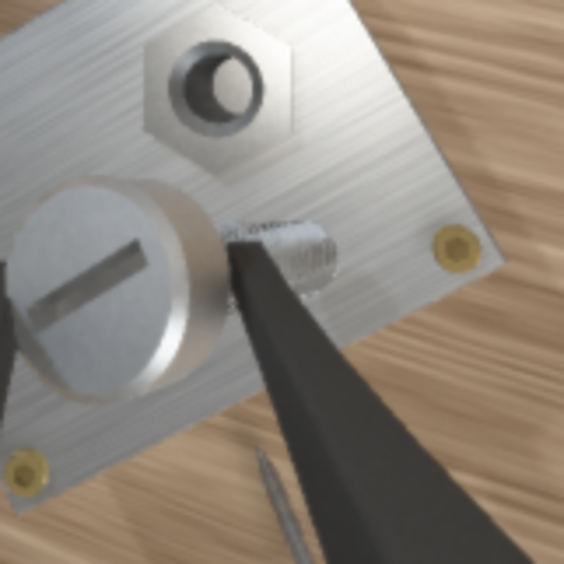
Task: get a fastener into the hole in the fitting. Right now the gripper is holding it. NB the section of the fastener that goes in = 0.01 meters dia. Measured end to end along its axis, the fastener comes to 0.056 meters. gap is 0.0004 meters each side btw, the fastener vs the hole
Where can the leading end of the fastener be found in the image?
(306, 257)

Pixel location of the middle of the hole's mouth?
(215, 88)

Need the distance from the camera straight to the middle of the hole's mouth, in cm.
14.1 cm

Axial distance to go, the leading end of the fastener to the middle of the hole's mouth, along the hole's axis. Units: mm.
Can't tell exactly when looking along the axis: about 0 to 14 mm. A side view would settle it.

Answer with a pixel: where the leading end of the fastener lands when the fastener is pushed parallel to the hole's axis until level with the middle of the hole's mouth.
(309, 246)

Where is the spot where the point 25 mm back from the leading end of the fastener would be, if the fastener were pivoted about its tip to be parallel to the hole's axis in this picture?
(294, 302)

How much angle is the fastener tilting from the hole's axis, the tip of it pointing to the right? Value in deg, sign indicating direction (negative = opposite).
16.6

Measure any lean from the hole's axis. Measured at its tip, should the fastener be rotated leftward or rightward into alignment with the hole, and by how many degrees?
Leftward, 16.6°

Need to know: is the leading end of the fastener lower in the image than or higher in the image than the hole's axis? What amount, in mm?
23 mm lower

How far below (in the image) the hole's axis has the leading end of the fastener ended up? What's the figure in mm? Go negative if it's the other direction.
23

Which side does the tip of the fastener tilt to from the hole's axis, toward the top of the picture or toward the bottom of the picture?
Down

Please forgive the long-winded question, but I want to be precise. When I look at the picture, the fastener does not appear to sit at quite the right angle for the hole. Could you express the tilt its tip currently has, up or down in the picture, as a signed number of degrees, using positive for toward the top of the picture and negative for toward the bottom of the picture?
-7.3°
